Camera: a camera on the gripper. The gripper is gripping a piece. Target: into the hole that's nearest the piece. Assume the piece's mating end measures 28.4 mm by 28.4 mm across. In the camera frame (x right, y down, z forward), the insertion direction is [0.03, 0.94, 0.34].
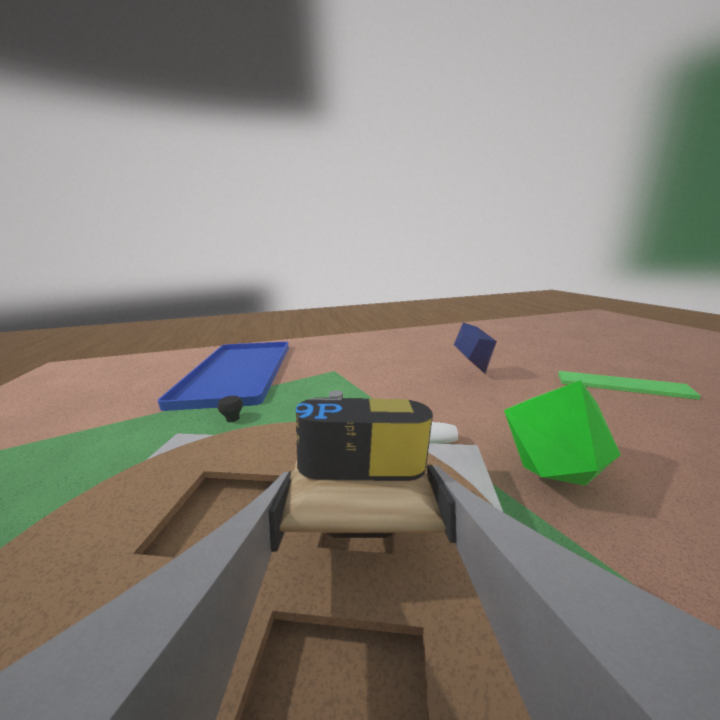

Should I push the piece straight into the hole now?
No. Tilt the piece's tail end 4.5° left, pivoting on its lower end. Roll it 8.7° clockwise, as seen from its tail end. Shift the piece 7.8 mm away from the camera. Then slide it straight in.
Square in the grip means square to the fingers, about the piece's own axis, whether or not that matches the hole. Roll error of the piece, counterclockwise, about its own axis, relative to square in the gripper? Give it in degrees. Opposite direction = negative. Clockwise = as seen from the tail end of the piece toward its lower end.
0.6
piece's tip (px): (358, 517)
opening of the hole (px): (360, 519)
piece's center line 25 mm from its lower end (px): (361, 470)
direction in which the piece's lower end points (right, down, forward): [-0.04, 0.95, 0.31]
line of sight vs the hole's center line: 43.4°
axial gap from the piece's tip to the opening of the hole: 9.2 mm
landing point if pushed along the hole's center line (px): (359, 533)
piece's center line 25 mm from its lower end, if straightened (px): (356, 471)
